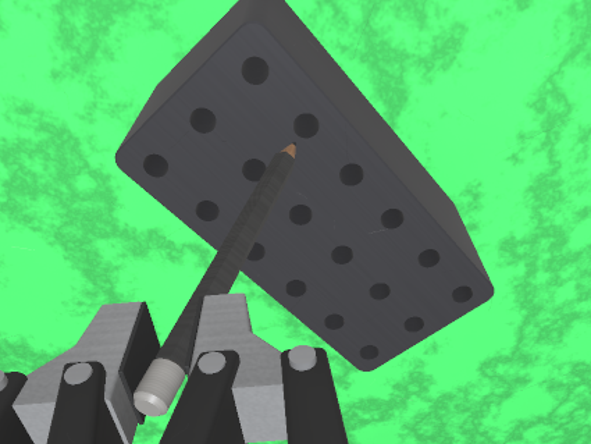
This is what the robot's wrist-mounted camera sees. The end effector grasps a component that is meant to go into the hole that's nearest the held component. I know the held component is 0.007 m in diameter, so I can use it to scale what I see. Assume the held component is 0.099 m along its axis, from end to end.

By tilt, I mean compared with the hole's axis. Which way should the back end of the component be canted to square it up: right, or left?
It should be canted right.
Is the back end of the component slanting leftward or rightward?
It slants leftward.
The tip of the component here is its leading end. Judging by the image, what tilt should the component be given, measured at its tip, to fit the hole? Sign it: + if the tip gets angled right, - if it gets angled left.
-16°
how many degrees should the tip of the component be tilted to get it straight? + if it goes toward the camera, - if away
-6°
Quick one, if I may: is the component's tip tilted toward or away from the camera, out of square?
Toward
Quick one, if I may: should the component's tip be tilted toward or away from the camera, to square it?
Away
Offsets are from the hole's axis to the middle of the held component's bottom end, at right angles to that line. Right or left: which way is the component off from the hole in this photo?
It's off to the left.
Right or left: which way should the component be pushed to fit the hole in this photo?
It should be pushed to the right.
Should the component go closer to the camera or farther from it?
Closer
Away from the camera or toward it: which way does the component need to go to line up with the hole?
toward
